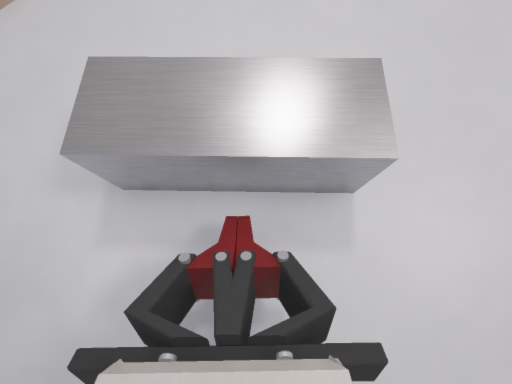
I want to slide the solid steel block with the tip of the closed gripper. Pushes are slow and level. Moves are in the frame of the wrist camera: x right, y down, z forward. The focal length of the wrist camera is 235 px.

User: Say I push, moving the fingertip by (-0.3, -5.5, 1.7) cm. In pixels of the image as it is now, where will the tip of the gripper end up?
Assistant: (236, 137)

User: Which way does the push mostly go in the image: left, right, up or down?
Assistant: up

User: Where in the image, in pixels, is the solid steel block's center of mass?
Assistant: (235, 132)

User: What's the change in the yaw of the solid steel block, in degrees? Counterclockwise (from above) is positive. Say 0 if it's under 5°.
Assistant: 0

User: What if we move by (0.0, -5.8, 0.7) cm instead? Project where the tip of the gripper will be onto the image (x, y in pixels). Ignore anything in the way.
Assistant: (240, 128)

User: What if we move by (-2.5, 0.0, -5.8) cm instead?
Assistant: (140, 265)
